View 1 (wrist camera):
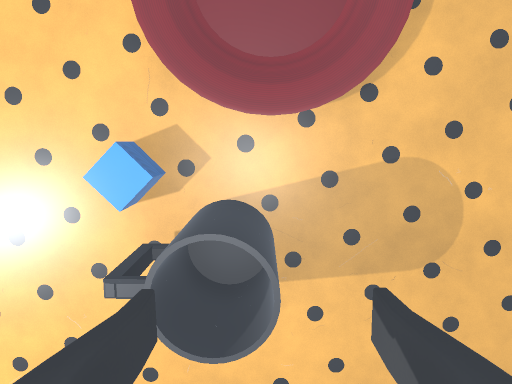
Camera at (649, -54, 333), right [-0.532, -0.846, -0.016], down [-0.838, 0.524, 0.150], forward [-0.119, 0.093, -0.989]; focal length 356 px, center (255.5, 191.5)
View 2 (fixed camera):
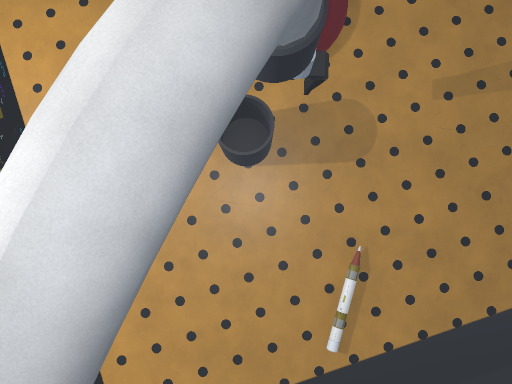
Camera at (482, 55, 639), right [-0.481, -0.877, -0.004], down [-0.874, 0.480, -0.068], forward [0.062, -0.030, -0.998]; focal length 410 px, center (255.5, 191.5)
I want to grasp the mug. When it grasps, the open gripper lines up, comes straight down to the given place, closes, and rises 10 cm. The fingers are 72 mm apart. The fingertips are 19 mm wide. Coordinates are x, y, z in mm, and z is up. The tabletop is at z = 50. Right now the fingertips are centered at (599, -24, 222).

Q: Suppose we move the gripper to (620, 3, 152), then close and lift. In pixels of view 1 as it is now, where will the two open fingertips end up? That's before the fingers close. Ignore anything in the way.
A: (130, 243) and (266, 242)

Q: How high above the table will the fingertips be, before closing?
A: 102 mm

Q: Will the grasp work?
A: No
